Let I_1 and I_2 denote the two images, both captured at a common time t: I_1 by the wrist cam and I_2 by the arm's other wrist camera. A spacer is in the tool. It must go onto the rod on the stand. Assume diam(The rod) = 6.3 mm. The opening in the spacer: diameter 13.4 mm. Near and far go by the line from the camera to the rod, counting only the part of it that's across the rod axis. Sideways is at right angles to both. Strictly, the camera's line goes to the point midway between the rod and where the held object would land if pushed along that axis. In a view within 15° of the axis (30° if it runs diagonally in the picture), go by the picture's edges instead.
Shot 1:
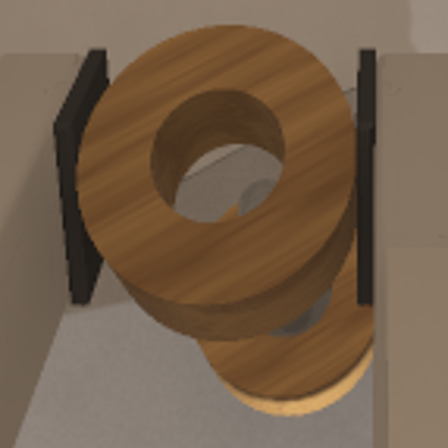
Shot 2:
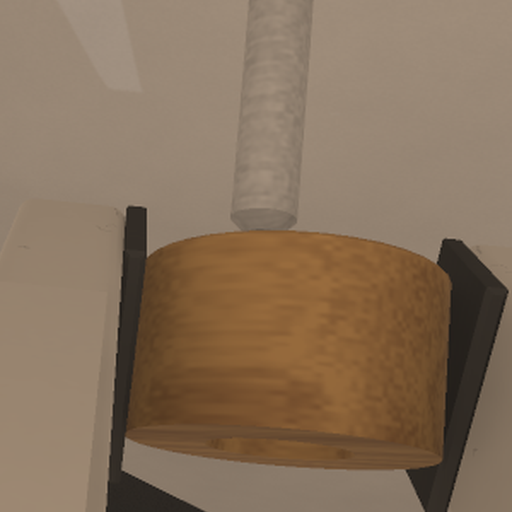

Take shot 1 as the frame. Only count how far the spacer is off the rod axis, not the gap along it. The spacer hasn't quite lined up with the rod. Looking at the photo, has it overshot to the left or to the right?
It has overshot to the left.
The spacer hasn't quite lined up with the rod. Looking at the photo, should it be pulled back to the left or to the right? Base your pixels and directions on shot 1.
It should be pulled back to the right.
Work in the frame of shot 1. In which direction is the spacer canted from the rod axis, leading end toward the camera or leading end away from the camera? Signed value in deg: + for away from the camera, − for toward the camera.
0.0
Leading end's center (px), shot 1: (234, 203)
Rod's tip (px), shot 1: (263, 202)
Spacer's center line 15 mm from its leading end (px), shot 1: (218, 156)
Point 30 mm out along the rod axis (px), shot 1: (236, 100)
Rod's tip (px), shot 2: (262, 234)
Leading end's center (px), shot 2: (291, 278)
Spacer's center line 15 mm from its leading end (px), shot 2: (279, 440)
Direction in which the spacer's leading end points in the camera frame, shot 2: [0.10, -0.98, 0.16]
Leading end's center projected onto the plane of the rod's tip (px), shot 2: (295, 232)
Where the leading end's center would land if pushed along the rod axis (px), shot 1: (238, 216)
